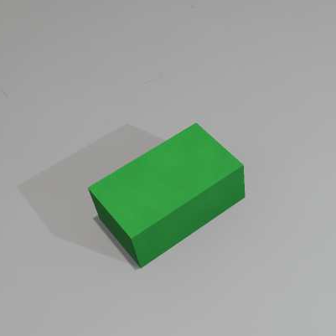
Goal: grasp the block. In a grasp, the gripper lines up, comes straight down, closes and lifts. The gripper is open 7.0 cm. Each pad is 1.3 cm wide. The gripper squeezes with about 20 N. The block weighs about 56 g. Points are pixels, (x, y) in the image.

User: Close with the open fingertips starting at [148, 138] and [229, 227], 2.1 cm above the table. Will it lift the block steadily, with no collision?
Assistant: Yes
